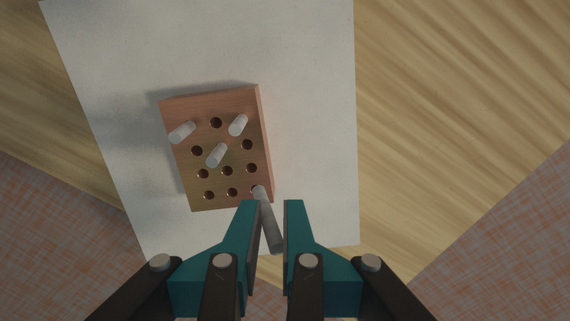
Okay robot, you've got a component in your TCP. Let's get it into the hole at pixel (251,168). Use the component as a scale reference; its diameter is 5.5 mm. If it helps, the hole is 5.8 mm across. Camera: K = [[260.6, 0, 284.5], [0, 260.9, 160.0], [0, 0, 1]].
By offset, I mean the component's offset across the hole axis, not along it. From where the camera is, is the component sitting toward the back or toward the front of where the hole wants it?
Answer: front

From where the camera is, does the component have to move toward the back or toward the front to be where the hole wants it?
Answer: back

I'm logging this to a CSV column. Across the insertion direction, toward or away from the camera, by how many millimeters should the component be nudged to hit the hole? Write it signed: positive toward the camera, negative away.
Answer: -2.2

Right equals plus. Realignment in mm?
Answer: -5.8 mm

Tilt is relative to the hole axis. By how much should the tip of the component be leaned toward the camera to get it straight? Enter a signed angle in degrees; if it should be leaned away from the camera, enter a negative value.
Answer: -4°

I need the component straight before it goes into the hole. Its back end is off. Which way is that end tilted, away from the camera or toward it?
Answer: Away from the camera.

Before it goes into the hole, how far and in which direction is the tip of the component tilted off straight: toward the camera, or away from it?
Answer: 4° toward the camera

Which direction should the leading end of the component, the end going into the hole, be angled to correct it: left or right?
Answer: right

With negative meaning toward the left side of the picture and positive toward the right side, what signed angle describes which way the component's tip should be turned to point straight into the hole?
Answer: +17°
